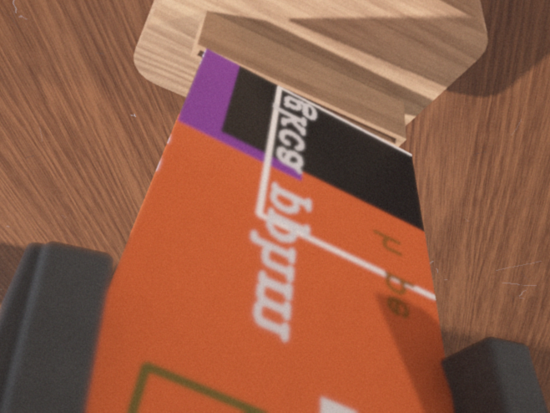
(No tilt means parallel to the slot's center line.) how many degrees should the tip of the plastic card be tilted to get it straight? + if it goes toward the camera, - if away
+14°

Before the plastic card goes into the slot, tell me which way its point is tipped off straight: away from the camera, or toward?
Away

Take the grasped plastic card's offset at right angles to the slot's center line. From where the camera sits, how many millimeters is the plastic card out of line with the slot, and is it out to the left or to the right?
2 mm, to the right

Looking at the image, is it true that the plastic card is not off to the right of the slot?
No

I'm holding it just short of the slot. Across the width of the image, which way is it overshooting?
To the right.

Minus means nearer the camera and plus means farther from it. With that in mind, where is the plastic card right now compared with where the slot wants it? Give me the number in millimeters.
-4 mm

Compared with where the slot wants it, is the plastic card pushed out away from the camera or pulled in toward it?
Pulled in
